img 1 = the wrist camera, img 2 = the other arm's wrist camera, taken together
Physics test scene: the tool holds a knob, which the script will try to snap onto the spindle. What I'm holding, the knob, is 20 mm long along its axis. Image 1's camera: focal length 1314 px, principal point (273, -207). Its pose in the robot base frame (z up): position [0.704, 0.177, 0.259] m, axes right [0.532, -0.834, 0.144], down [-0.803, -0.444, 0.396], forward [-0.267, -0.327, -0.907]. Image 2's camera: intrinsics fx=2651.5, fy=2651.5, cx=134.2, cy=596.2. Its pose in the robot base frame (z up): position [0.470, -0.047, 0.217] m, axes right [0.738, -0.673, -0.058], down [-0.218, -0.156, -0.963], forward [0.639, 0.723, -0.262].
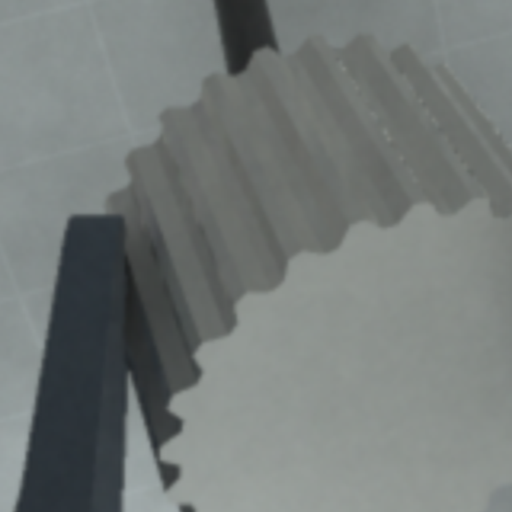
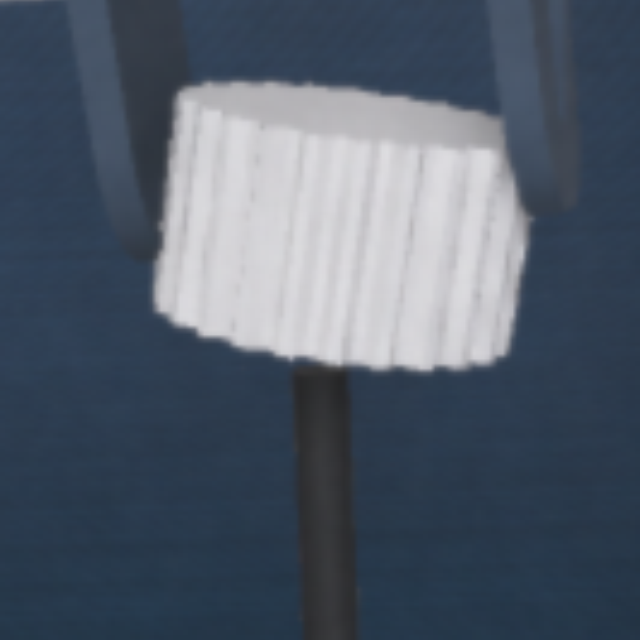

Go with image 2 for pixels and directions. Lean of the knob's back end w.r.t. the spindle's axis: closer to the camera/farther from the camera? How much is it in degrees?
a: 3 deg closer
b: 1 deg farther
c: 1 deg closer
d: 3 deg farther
a

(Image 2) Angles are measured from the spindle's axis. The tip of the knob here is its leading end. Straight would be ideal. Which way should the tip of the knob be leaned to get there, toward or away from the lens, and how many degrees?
Toward the lens, 3°

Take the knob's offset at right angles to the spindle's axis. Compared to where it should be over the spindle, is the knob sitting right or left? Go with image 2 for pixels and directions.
right

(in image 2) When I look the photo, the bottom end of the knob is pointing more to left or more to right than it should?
left

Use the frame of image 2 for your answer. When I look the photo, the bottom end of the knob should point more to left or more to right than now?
right

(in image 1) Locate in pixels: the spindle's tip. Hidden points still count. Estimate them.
(280, 181)

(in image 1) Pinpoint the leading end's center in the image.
(300, 208)

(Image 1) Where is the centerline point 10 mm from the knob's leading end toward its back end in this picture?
(345, 296)

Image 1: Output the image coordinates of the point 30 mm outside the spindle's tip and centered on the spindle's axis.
(348, 489)

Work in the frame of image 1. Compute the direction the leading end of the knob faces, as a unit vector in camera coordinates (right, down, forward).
[-0.32, -0.39, 0.86]

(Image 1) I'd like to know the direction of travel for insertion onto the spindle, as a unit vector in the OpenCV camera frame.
[-0.14, -0.40, 0.91]

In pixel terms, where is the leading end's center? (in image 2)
(330, 322)

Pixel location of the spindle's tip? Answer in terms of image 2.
(320, 369)

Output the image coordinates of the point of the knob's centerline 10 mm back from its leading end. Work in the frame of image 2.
(345, 218)

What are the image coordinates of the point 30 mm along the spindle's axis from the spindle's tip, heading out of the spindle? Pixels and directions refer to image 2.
(307, 46)

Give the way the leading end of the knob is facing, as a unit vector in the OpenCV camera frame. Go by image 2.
[-0.11, 0.94, 0.32]

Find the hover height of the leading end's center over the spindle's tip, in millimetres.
4

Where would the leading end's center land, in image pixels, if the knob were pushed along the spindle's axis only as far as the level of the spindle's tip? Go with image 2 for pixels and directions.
(332, 368)

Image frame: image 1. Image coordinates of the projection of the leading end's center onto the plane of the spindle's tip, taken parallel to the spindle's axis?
(292, 173)
